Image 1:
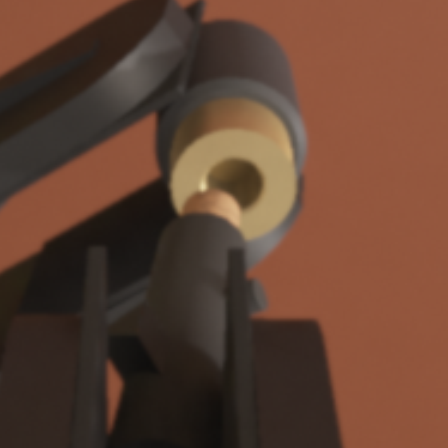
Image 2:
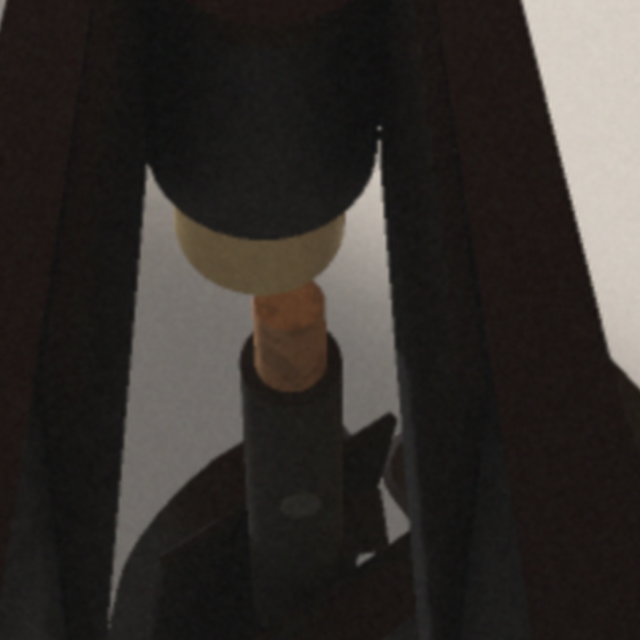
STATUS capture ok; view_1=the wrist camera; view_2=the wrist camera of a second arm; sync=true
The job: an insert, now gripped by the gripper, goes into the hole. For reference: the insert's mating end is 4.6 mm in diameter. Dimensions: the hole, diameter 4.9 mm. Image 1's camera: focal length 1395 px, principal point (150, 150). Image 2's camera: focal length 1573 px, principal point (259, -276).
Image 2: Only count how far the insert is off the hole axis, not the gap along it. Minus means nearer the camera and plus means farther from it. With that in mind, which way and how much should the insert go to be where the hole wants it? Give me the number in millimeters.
+1 mm

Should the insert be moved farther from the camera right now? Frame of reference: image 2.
Yes

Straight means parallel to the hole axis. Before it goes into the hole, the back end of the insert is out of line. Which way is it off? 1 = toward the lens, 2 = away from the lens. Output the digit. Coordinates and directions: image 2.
1

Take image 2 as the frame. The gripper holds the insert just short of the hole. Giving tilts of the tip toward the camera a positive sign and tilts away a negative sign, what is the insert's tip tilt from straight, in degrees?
-6.2°

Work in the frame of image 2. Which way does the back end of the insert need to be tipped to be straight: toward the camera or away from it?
The back end needs to be tipped away from the camera.

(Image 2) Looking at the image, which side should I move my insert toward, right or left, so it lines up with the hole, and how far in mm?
Left, 2 mm

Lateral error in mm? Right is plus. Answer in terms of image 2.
2 mm

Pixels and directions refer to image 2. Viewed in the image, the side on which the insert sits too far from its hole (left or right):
Right

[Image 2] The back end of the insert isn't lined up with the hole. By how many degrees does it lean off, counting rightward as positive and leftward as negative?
+2.9°

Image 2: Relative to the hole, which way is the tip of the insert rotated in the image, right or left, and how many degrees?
Left, 2.9 degrees

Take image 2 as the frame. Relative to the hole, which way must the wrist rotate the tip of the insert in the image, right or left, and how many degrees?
Right, 2.9 degrees
